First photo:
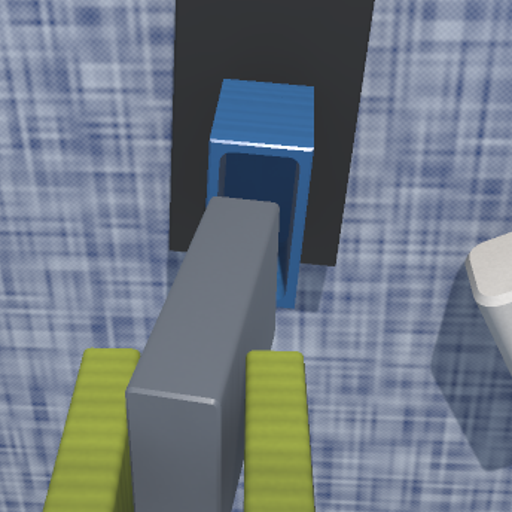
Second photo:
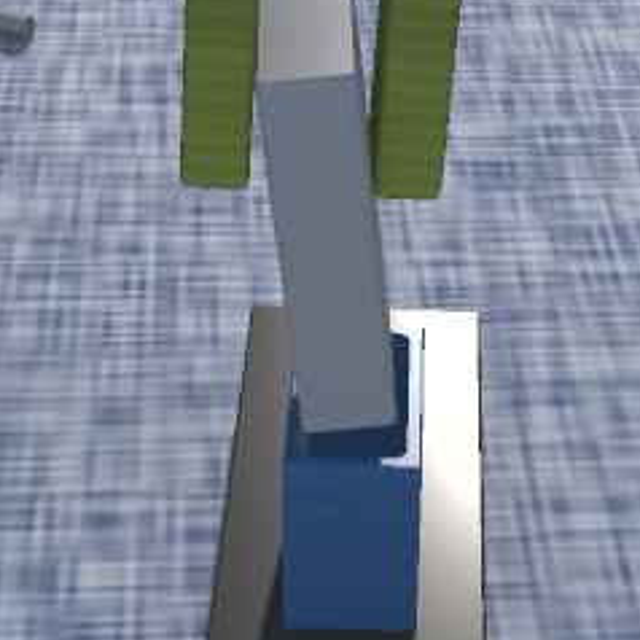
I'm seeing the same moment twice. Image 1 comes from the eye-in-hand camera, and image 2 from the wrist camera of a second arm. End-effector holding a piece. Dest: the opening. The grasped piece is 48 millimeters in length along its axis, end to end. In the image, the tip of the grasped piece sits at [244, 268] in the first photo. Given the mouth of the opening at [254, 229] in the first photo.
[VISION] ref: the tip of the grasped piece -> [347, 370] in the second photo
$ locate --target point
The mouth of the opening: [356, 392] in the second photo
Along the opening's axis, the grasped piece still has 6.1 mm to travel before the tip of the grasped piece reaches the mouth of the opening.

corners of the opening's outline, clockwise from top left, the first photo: [220, 151], [301, 158], [285, 301], [211, 294]
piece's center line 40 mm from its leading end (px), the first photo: [189, 435]
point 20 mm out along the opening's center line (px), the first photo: [246, 298]
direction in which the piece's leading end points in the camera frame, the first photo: [0.19, -0.47, 0.86]
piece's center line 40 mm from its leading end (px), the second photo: [312, 87]
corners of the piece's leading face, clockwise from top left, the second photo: [305, 320], [386, 312], [393, 424], [306, 433]
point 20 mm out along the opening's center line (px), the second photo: [358, 260]
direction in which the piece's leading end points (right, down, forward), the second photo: [0.09, 0.80, 0.59]
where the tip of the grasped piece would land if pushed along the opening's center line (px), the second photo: [347, 409]
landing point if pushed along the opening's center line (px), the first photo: [246, 248]
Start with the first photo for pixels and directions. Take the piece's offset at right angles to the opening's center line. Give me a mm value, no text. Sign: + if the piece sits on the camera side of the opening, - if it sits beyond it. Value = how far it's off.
-4.3
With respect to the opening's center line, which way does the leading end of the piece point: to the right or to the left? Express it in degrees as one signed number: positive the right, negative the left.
+7
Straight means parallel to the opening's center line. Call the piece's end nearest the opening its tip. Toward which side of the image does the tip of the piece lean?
Right
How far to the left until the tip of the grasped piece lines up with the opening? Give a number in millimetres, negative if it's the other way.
-1.0
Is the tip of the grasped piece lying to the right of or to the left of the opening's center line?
left
